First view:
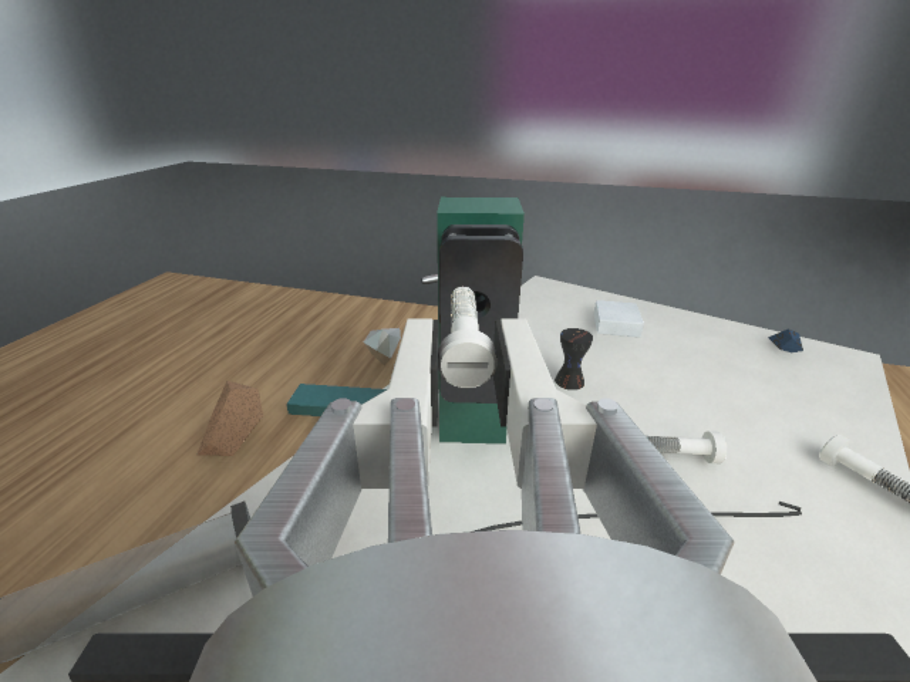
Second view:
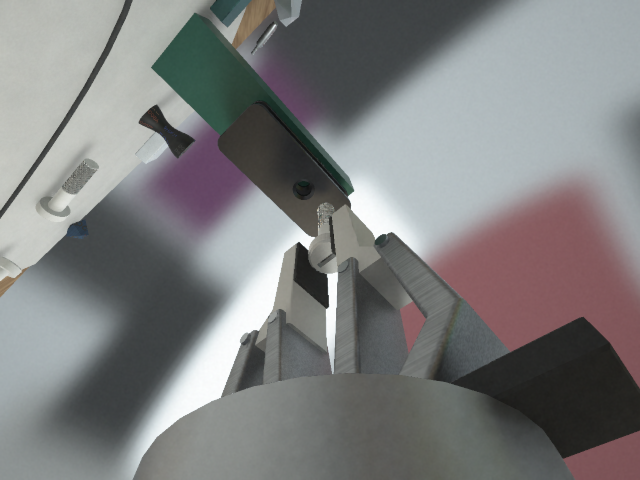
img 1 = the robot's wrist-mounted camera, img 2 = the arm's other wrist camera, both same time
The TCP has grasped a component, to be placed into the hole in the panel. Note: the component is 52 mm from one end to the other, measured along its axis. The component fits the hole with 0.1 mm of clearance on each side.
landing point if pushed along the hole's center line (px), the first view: (463, 278)
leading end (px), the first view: (462, 297)
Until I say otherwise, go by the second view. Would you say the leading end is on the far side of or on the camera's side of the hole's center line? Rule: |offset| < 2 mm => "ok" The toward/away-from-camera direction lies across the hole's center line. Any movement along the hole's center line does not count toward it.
far side
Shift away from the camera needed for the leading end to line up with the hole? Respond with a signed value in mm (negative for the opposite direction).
-6.8
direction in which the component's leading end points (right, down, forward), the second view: [0.00, -0.48, 0.87]
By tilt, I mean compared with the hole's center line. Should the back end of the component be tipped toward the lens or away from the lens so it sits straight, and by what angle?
Toward the lens, 1.7°
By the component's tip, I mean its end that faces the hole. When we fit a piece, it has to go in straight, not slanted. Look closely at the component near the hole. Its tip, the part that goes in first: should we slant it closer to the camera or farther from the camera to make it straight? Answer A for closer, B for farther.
B
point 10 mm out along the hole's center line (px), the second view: (303, 195)
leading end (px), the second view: (325, 209)
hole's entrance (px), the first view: (475, 305)
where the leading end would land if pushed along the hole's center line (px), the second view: (324, 198)
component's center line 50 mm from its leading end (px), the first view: (467, 361)
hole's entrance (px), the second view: (303, 189)
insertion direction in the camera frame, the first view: [0.04, -0.49, 0.87]
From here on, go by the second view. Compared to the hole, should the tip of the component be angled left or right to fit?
Left.
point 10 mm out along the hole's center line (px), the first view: (475, 314)
